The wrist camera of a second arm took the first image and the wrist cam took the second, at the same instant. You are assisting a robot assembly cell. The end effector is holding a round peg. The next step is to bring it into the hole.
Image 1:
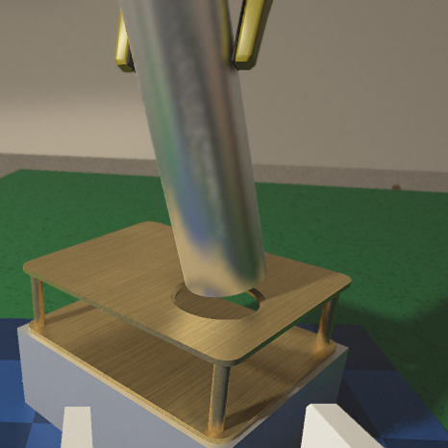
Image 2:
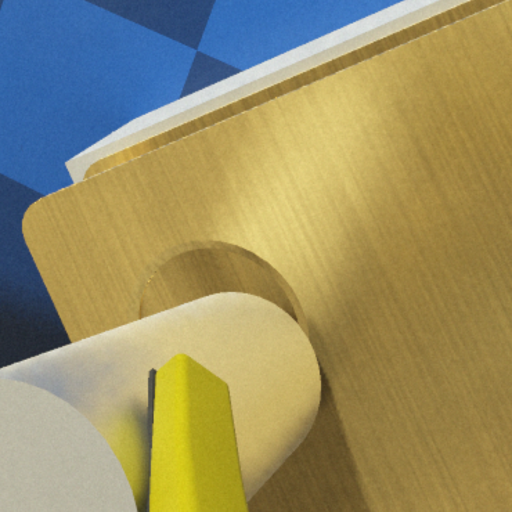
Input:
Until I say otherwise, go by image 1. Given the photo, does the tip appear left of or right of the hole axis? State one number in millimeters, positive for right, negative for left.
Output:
2
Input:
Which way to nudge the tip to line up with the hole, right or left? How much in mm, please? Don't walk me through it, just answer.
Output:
left, 2 mm
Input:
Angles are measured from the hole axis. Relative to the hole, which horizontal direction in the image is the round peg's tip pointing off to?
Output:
Right
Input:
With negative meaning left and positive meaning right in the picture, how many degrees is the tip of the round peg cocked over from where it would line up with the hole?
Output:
13.6°
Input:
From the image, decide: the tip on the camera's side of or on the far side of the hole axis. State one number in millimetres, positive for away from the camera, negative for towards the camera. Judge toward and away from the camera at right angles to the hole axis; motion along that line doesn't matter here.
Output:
7
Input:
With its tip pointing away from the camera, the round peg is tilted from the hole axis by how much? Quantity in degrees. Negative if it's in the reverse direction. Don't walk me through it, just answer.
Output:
7.0
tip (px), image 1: (224, 275)
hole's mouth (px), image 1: (217, 297)
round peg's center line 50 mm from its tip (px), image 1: (200, 143)
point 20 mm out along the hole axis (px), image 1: (221, 245)
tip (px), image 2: (235, 379)
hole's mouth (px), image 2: (215, 332)
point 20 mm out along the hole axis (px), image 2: (180, 379)
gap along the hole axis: 6 mm
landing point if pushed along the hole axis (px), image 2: (244, 366)
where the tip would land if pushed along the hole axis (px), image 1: (223, 289)
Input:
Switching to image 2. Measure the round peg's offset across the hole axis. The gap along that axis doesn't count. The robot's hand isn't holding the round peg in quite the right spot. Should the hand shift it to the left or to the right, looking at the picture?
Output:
It should shift it to the left.
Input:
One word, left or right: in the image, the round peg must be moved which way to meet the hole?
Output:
left
